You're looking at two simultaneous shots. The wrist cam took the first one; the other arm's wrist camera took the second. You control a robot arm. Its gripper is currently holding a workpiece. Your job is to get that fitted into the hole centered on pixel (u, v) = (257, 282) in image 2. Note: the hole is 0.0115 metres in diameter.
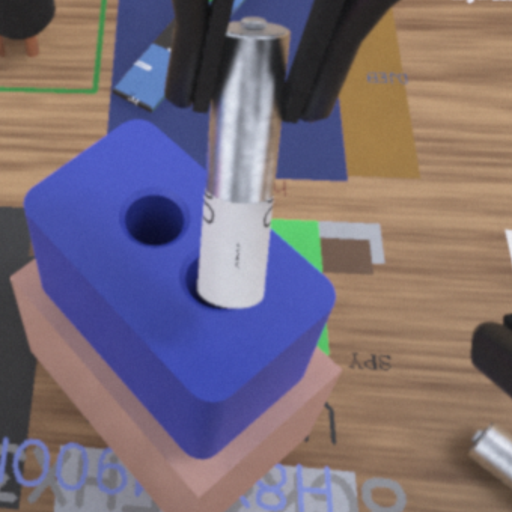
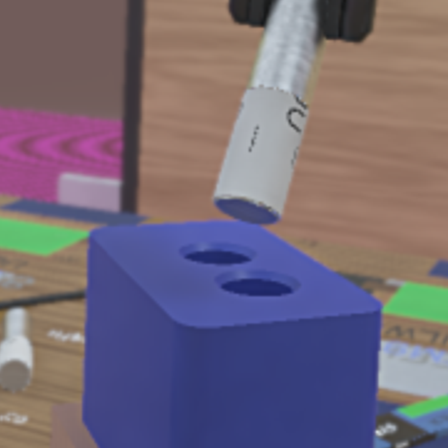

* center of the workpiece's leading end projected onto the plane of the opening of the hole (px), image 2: (241, 300)
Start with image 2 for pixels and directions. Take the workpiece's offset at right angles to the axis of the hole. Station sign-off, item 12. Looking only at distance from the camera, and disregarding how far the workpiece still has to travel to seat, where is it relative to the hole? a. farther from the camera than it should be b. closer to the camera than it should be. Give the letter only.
b
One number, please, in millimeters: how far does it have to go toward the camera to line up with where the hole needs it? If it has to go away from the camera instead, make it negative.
-9.4 mm
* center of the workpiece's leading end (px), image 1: (230, 293)
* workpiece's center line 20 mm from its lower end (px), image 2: (278, 94)
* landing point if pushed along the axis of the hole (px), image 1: (223, 326)
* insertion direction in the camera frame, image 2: [-0.04, 1.00, 0.09]
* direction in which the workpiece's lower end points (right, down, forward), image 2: [-0.27, 0.85, -0.45]
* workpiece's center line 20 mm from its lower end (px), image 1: (239, 180)
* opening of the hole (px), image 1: (217, 277)
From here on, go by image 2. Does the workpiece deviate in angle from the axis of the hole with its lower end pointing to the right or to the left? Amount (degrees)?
12° left
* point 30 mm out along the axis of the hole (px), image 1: (230, 189)
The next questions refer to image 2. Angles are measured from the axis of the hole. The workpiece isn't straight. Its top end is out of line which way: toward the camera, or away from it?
away
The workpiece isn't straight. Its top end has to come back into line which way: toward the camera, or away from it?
toward
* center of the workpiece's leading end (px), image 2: (245, 212)
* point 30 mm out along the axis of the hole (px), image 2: (266, 94)
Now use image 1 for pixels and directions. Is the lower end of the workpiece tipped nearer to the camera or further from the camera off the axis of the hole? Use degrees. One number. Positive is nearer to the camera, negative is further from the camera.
35
